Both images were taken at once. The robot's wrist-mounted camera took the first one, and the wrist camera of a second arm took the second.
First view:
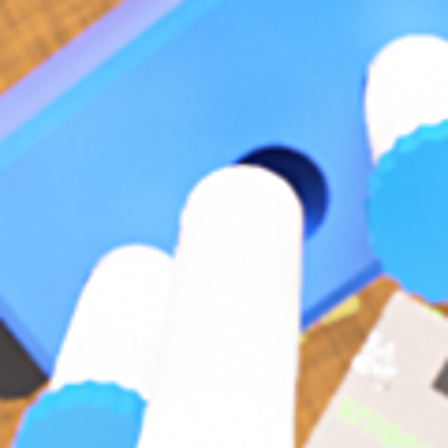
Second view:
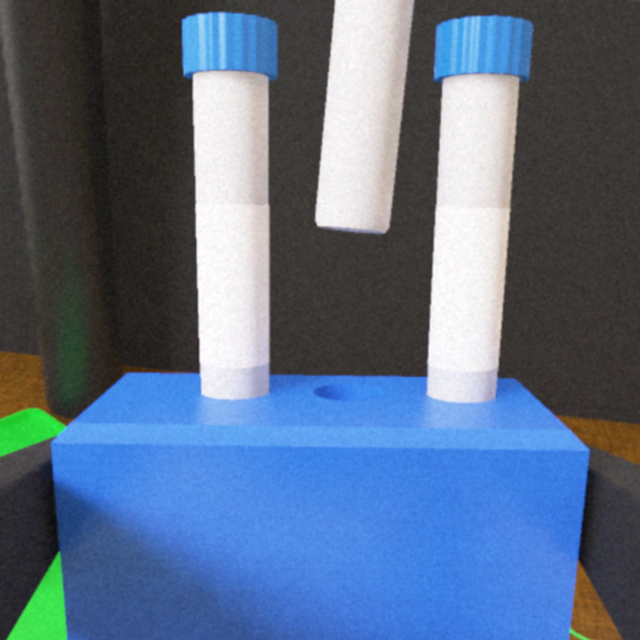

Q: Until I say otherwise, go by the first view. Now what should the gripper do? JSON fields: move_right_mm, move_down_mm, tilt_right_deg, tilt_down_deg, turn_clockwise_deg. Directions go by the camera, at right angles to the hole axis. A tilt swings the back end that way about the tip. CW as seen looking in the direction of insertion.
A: {"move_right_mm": 2.9, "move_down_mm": 4.1, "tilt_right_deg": 1, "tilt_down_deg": -7, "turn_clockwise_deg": 0}
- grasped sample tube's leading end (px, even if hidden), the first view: (243,221)
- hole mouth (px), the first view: (275,197)
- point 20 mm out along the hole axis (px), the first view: (272,242)
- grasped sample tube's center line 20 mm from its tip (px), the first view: (234,300)
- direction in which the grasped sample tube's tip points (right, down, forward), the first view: [0.08, -0.43, 0.90]
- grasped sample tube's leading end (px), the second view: (351,229)
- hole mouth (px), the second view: (348,392)
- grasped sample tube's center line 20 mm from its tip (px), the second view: (365,96)
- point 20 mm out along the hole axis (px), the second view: (350,275)
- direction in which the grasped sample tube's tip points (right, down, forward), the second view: [-0.10, 0.98, 0.17]
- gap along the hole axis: 2.77 cm
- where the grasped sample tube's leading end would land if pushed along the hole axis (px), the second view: (347,399)
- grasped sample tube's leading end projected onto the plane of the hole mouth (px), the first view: (250,161)
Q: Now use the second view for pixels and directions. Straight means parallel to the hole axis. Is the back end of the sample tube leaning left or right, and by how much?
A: Right, 5°
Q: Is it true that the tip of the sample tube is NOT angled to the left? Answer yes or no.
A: no
